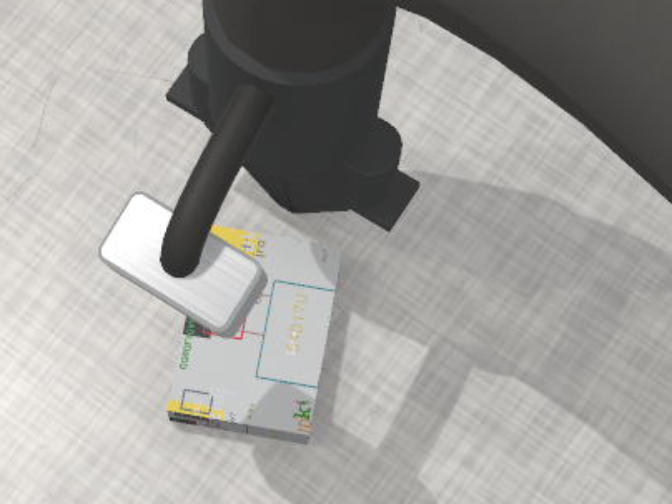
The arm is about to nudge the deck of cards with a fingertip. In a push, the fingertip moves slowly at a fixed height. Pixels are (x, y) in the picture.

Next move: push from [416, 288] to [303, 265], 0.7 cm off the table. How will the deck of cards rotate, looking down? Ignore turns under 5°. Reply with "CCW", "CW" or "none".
CCW
